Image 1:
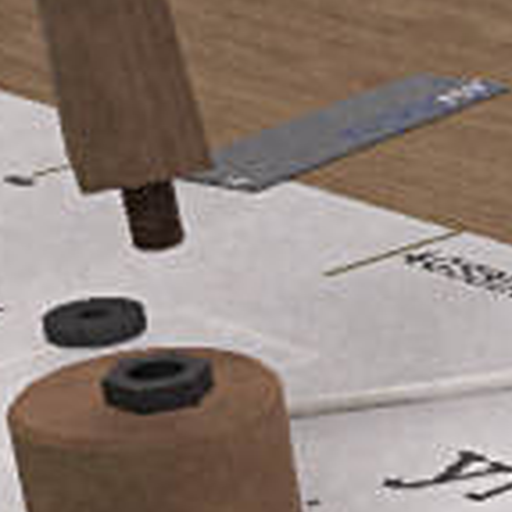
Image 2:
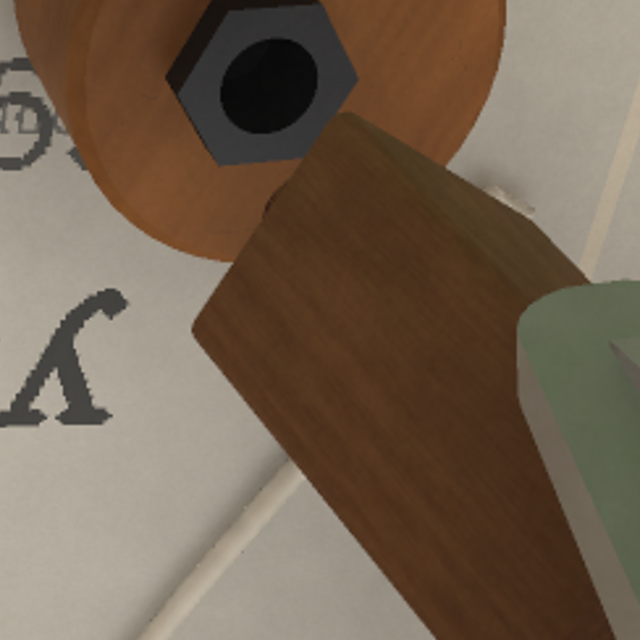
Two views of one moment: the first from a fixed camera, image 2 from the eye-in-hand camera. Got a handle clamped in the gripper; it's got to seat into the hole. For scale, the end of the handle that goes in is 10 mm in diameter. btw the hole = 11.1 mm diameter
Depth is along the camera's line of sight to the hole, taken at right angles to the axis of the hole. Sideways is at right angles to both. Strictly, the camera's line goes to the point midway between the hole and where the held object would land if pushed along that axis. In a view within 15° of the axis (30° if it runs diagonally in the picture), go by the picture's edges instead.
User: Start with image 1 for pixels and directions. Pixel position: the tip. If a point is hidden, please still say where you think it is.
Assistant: (159, 242)
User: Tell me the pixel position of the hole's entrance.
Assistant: (155, 370)
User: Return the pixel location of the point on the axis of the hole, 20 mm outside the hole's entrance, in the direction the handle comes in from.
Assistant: (136, 265)
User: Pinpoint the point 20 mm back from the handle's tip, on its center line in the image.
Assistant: (133, 134)
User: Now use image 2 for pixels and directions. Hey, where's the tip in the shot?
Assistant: (309, 217)
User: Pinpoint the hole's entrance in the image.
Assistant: (269, 87)
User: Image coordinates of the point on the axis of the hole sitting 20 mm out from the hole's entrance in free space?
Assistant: (335, 166)
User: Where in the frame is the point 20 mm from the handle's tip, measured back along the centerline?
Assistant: (384, 302)
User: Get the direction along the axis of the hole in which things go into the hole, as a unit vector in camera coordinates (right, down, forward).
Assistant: [-0.22, -0.54, 0.81]
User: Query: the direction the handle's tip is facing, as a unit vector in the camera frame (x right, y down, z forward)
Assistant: [-0.19, -0.46, 0.87]
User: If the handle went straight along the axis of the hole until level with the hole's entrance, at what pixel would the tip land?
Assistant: (233, 117)
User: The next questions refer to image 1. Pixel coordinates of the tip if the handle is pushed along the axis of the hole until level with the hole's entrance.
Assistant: (182, 369)
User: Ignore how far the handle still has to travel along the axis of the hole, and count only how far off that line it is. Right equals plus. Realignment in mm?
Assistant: -4.9 mm
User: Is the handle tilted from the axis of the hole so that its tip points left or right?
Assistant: Right
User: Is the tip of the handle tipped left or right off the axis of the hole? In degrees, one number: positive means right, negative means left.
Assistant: 3
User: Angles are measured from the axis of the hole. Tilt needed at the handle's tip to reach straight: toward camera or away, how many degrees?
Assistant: Toward, 5°
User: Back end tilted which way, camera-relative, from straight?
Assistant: Toward the camera.
